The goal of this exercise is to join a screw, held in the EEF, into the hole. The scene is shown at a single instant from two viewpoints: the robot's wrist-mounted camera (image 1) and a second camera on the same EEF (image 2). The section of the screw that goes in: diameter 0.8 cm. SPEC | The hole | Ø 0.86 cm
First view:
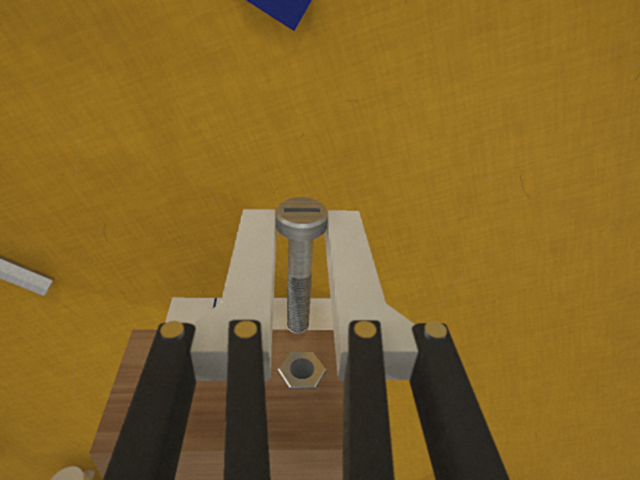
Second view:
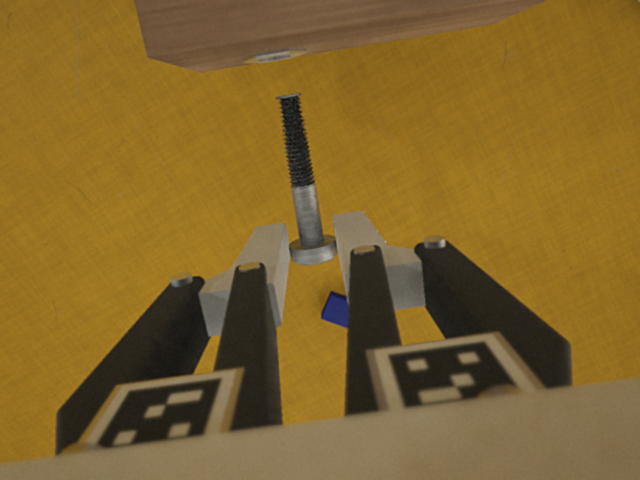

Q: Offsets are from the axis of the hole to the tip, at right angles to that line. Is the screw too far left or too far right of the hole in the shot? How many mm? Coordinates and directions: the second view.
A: Right, 2 mm
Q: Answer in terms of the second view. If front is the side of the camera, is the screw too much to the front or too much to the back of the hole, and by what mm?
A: Too much to the back, 11 mm.
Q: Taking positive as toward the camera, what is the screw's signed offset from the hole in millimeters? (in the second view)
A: -11 mm
